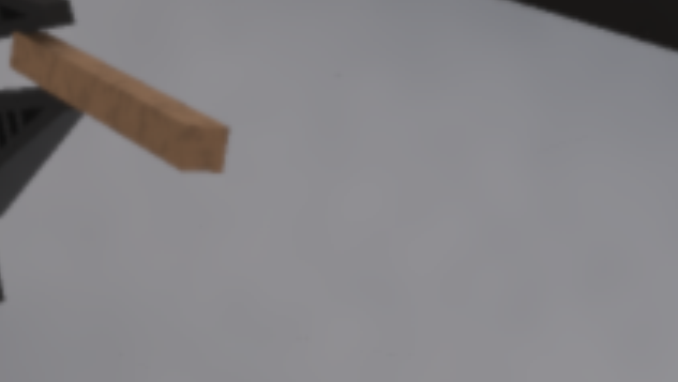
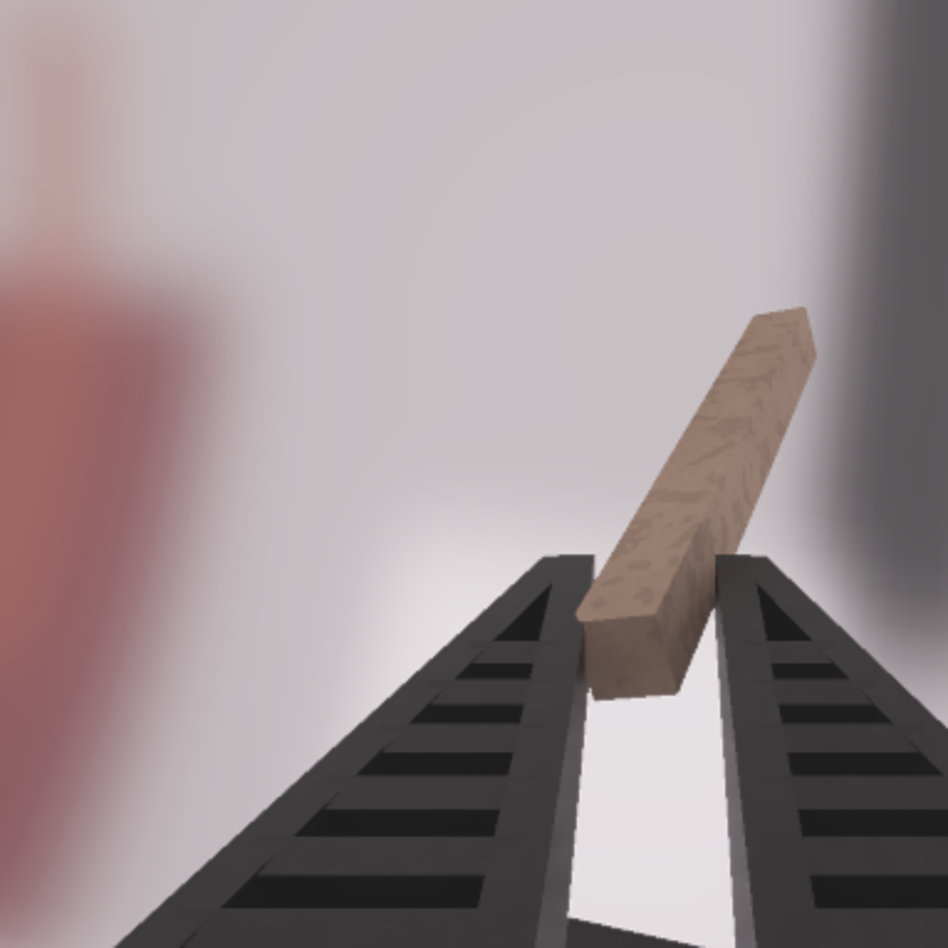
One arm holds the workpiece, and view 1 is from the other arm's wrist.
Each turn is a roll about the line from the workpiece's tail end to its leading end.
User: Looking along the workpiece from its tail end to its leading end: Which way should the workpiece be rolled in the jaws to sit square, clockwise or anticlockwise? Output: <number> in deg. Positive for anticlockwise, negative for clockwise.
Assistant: -15

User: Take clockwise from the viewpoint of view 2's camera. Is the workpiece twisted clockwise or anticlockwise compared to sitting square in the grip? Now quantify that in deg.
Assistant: anticlockwise, 15°
